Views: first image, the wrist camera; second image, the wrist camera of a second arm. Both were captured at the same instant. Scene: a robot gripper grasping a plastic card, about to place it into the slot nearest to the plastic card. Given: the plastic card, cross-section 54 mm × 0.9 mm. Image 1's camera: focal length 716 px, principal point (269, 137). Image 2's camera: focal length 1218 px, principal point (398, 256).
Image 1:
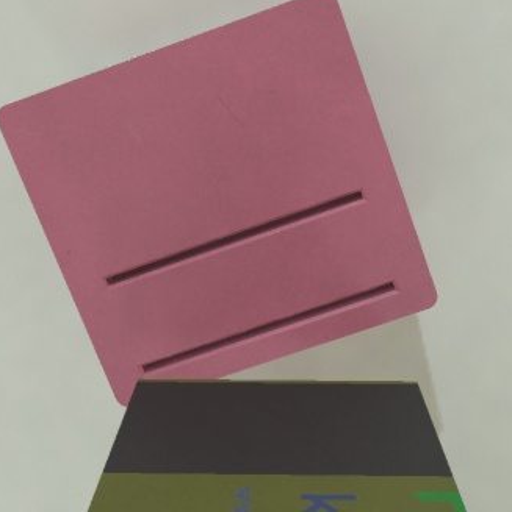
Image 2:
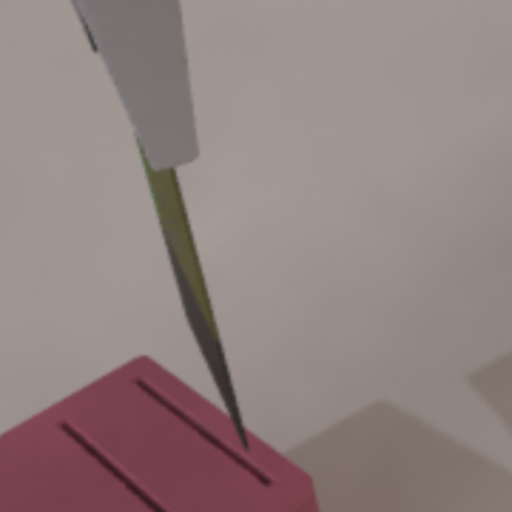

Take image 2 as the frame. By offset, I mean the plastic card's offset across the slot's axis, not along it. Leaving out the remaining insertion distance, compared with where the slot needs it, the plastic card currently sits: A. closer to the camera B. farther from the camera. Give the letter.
B
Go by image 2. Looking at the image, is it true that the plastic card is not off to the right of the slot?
No
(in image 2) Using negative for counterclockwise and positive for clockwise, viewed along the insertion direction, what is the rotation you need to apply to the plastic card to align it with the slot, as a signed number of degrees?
-20°
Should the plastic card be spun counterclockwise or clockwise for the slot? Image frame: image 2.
Counterclockwise
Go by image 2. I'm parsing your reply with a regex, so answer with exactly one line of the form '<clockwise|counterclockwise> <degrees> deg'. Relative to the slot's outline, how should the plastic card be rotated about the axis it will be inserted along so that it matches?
counterclockwise 20 deg
